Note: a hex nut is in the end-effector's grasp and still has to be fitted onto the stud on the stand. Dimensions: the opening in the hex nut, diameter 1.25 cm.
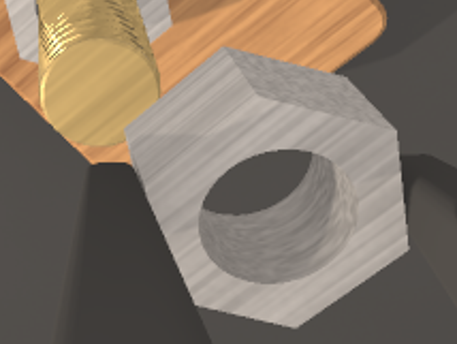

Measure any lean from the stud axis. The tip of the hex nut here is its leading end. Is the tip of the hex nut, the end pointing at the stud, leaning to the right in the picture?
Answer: No
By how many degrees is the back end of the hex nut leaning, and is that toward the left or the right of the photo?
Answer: 4°, toward the right.
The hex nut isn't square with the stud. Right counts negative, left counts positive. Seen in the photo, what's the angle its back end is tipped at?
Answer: -4°
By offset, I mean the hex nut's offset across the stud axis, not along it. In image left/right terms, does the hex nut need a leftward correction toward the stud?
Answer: Yes
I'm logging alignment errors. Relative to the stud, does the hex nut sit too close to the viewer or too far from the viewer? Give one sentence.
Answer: It sits too far from the viewer.
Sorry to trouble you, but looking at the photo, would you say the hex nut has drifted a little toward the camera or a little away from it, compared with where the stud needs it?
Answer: away
